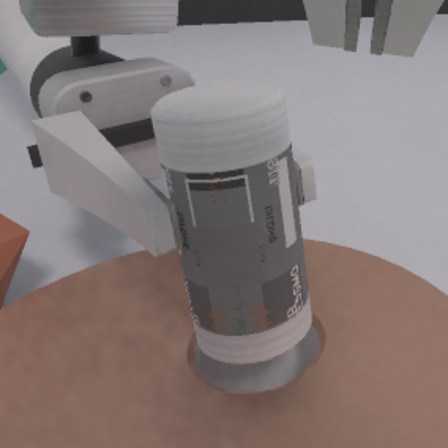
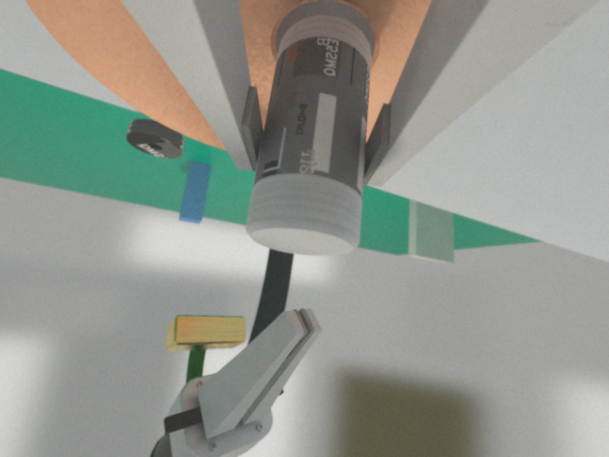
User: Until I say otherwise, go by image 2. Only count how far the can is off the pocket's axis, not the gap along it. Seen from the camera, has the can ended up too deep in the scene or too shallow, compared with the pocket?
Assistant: Too shallow
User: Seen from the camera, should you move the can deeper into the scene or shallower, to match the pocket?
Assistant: Deeper
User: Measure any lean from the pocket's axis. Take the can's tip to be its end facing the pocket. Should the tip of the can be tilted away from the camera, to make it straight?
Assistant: No
